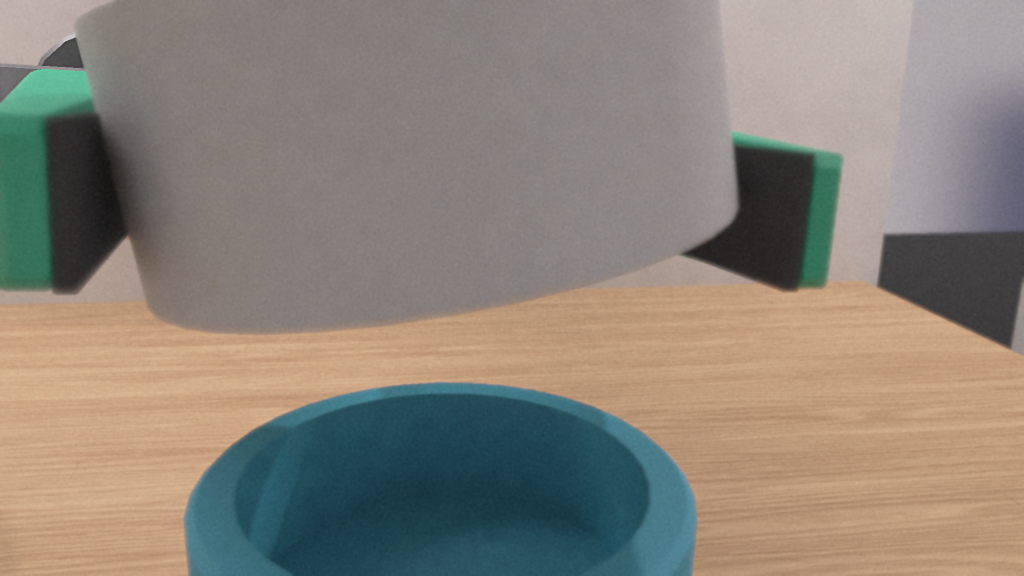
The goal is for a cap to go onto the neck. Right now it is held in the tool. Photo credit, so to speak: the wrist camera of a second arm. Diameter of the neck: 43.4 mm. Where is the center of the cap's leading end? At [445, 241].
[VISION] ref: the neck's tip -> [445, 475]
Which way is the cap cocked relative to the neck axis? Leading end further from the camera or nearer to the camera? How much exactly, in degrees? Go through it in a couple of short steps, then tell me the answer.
If it were straight, the cap would be seen about 76° from end-on
It's seen about 79° from end-on
Its tail end leans 79 - 76 = 3° further from the camera, so its leading end points nearer to the camera
Answer: 3 degrees nearer
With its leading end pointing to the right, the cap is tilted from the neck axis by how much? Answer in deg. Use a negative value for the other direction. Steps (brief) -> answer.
Leading end at [445, 241]
10 mm back along its center line: [425, 124]
If it were straight, that would be at [445, 123]
The difference has a component of 20.4 px to the left
At about 12.15 px/mm, that's 20.4 / 12.15 = 1.7 mm
Its tail end leans asin(1.7 / 10) = 10° that way, so its leading end points to the right
Answer: 10
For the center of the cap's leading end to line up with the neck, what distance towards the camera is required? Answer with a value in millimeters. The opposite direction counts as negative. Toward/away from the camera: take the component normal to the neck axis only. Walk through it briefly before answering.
Leading end at [445, 241], neck at [445, 475]
Gap along the axis ≈ 20.1 mm
Pushed straight on, it lands at [446, 453]
Its miss has a component of 21.8 px further from the camera
Scale that way ≈ 5.35 px/mm
Offset = 21.8 / 5.35 = 4.1 mm
Answer: 4.1
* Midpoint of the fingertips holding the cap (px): [474, 216]
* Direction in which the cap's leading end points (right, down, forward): [0.15, 0.96, 0.24]
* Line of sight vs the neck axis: 61 degrees
